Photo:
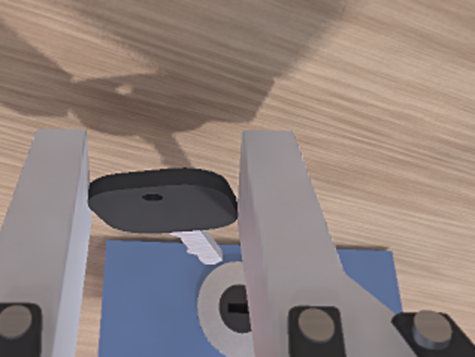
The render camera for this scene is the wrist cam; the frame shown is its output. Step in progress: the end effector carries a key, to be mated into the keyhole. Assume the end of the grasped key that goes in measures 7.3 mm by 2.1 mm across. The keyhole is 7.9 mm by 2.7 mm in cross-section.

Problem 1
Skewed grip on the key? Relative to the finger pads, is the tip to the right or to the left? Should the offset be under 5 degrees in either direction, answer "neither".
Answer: right
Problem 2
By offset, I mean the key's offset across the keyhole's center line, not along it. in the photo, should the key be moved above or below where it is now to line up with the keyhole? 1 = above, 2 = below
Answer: 2
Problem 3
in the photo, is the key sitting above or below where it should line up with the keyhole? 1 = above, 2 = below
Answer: 1
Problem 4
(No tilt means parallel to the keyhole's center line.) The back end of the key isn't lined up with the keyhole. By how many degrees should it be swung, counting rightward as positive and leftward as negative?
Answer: +15°
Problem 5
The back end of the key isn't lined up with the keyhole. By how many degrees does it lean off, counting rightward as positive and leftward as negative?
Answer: -15°
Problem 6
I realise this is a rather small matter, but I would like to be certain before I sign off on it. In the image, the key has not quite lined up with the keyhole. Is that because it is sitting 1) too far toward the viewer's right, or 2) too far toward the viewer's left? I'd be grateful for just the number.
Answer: 2
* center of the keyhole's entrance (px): (240, 308)
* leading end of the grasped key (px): (210, 259)
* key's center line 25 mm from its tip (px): (185, 229)
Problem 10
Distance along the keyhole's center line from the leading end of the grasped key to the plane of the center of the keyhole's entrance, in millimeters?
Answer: Unclear when looking along the axis: probably 34 to 58 mm. A side view would help.
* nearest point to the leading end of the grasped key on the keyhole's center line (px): (258, 265)
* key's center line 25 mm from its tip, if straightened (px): (216, 229)
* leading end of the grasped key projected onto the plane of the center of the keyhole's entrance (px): (201, 303)
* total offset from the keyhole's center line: 12 mm
